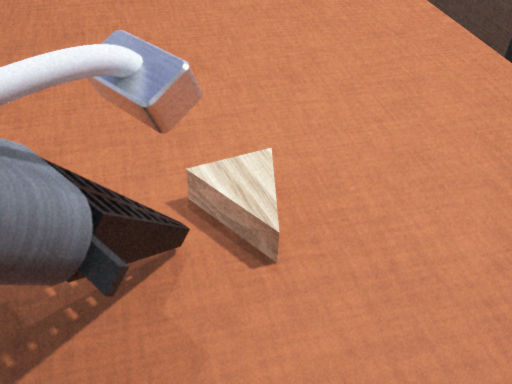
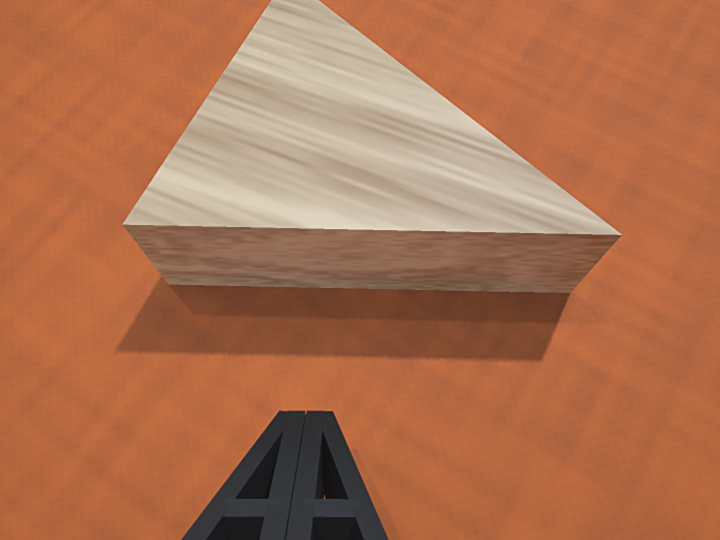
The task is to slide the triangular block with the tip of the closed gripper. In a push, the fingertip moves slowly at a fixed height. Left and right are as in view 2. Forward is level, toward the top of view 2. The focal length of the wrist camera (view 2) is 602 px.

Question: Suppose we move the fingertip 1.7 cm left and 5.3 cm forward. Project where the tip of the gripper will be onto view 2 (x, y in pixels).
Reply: [239, 199]

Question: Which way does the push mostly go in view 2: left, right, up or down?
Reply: up

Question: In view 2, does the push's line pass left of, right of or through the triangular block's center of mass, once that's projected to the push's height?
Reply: Left of it

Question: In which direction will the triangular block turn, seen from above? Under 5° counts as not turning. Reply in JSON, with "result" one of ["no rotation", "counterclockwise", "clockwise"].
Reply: {"result": "clockwise"}
